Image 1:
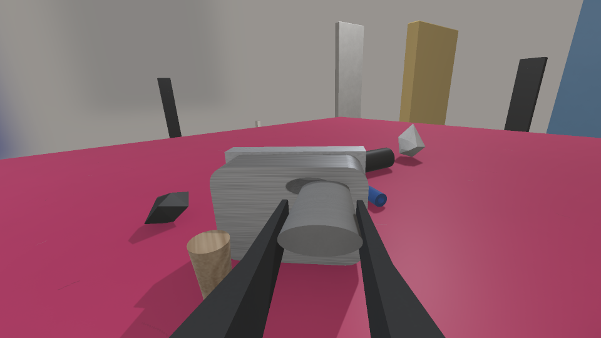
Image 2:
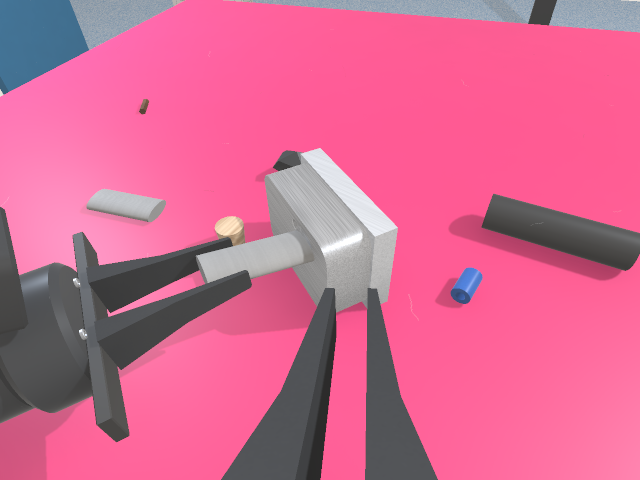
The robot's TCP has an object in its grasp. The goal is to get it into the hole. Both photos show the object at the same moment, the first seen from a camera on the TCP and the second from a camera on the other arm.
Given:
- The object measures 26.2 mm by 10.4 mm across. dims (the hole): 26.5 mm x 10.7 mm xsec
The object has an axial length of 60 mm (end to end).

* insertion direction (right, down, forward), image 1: [0.11, -0.32, 0.94]
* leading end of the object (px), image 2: [304, 245]
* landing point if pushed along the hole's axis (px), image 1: [325, 188]
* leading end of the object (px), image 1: [325, 189]
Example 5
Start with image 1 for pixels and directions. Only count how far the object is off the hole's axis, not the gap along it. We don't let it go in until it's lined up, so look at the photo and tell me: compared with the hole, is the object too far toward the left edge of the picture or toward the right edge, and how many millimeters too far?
Toward the right edge, 8.9 mm
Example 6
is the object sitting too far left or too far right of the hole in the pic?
too far right
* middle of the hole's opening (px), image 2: [301, 234]
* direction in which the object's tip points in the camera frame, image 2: [0.88, -0.24, 0.40]
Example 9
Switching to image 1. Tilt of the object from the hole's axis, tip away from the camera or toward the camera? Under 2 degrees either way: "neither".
away
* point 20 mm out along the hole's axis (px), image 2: [270, 245]
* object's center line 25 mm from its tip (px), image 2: [263, 256]
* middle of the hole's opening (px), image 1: [309, 187]
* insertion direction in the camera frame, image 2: [0.89, -0.34, 0.31]
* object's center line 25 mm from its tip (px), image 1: [323, 204]
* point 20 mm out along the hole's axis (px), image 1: [305, 203]
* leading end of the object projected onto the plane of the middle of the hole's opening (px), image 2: [308, 243]
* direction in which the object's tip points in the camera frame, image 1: [0.12, -0.19, 0.97]
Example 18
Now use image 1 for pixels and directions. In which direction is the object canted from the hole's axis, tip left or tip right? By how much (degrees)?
1 degree right
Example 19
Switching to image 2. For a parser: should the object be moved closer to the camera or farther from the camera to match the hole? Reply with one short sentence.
It should be moved farther from the camera.
